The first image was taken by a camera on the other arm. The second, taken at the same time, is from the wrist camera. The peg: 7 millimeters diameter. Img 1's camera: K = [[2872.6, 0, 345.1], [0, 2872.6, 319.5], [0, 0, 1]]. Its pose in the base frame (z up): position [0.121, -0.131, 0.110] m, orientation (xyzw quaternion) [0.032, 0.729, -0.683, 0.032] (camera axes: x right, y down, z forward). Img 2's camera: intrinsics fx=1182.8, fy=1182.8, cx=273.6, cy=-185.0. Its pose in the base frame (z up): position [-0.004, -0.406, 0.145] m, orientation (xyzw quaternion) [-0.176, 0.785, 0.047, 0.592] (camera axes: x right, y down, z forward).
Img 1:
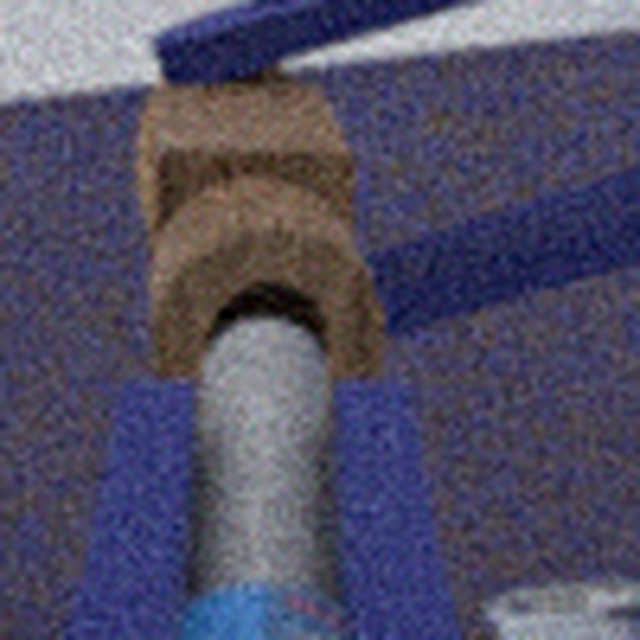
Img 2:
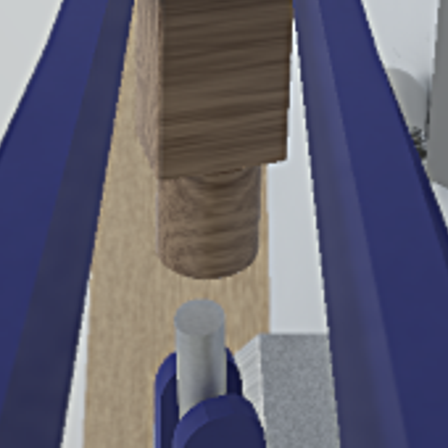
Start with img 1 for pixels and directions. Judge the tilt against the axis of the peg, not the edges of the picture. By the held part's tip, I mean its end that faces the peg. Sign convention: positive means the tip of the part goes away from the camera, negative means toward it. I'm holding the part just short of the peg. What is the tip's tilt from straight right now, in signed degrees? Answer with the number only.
-4
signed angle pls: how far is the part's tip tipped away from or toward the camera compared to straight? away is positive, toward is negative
-4°
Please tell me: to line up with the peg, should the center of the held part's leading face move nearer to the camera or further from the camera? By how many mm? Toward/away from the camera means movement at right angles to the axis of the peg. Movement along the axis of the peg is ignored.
1.4 mm nearer
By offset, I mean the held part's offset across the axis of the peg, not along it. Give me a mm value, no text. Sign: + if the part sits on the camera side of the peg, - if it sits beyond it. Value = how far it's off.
-1.4
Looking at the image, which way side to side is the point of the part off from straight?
Right
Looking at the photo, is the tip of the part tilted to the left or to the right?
To the right.
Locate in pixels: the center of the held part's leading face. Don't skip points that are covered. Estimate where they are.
(269, 340)
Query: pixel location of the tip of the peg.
(265, 380)
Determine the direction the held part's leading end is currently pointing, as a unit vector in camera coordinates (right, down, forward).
[0.08, 0.23, -0.97]
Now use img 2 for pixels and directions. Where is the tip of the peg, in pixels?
(199, 317)
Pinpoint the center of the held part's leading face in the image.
(207, 247)
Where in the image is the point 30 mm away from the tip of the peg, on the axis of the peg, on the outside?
(191, 134)
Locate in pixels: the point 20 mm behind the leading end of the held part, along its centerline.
(210, 116)
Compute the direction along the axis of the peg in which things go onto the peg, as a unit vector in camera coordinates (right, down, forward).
[0.01, 0.94, 0.34]
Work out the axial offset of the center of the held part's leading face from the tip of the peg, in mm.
11.6
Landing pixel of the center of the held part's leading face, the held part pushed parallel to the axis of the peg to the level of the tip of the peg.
(209, 315)
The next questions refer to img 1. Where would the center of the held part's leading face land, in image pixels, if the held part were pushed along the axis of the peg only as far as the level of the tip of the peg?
(269, 403)
